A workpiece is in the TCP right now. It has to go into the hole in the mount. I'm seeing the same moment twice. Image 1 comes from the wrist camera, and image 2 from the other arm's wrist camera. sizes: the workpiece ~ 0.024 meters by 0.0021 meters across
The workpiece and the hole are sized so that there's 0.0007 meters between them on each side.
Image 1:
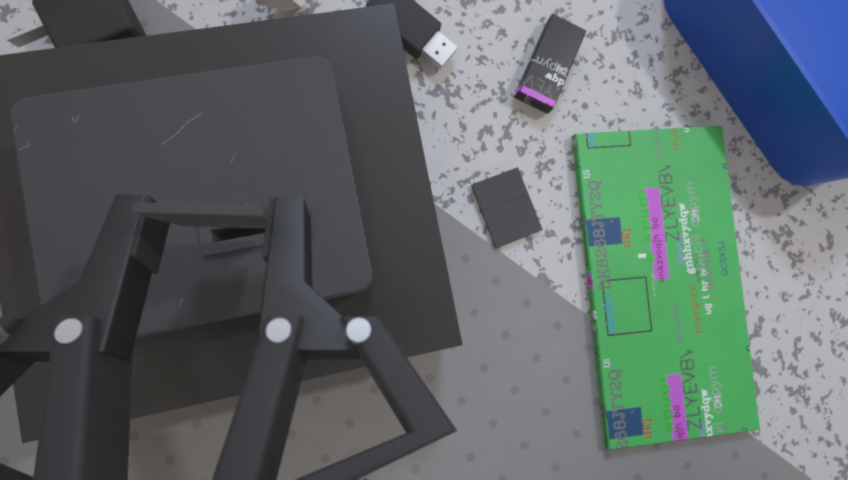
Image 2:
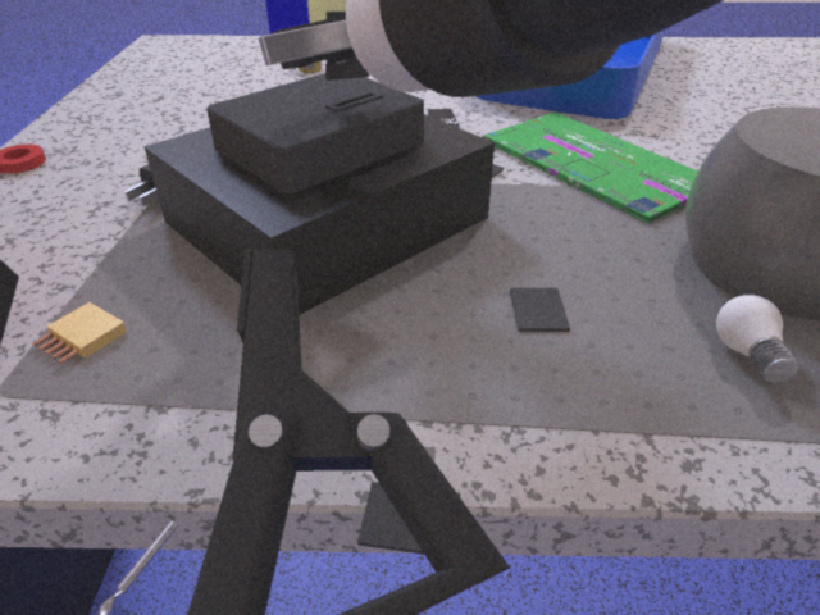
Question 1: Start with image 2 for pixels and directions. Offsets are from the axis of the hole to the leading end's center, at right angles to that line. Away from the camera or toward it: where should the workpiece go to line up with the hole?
Away from it
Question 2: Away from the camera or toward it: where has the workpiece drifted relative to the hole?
Toward it
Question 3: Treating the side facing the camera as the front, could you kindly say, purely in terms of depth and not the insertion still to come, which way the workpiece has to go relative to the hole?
Toward the back
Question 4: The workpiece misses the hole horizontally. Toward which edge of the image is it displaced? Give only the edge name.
left
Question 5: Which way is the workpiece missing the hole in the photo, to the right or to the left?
It's missing it to the left.
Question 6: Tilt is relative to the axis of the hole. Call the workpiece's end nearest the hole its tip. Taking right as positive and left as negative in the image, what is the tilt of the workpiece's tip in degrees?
-5°
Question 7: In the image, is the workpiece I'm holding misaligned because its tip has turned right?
No
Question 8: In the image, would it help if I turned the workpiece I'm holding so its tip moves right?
Yes
